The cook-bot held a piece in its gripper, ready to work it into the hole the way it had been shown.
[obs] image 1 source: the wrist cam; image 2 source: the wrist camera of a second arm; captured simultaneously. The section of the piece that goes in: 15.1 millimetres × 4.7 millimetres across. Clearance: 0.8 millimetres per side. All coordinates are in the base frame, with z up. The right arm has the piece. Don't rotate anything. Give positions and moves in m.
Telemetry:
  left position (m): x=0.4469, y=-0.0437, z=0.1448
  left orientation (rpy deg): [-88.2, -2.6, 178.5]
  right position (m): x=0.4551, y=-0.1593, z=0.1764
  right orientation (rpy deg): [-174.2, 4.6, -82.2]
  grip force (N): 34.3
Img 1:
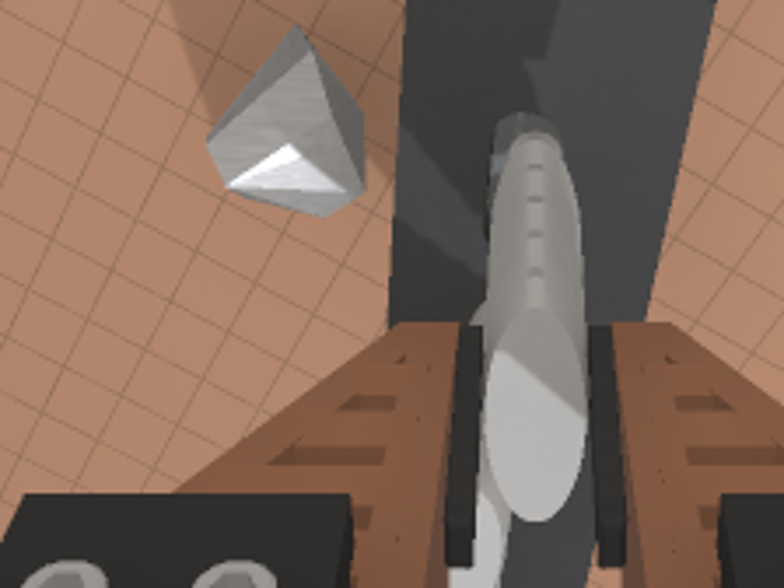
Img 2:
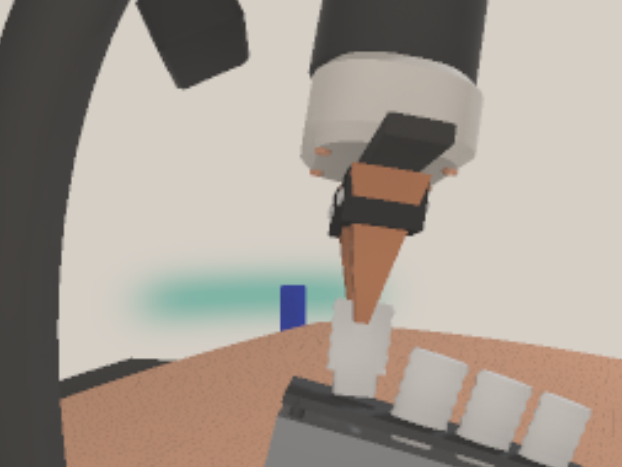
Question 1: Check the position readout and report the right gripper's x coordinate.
0.4551 m
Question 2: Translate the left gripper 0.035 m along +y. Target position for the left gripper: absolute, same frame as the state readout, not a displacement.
x=0.4469, y=-0.0087, z=0.1448
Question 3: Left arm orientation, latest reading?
[-88.2, -2.6, 178.5]
